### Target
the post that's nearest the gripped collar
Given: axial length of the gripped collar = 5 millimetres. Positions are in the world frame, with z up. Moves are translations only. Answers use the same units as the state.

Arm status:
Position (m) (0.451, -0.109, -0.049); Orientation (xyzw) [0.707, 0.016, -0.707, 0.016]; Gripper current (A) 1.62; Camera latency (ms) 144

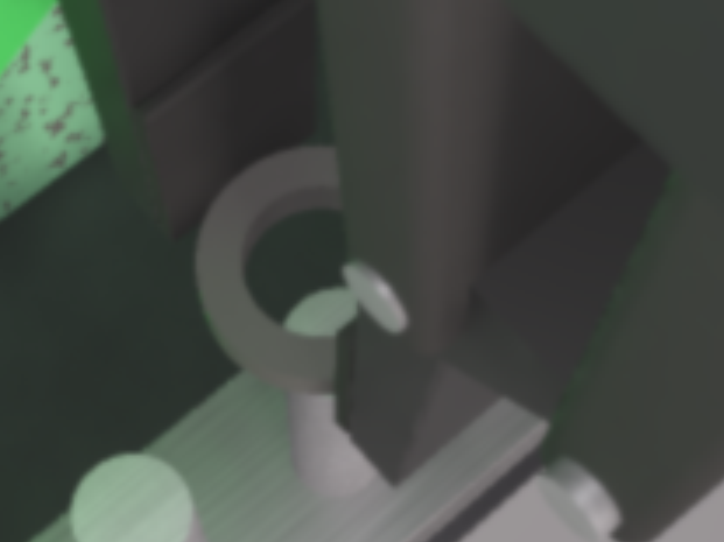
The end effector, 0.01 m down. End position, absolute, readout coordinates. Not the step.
(0.451, -0.109, -0.059)
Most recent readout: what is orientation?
[0.707, 0.016, -0.707, 0.016]
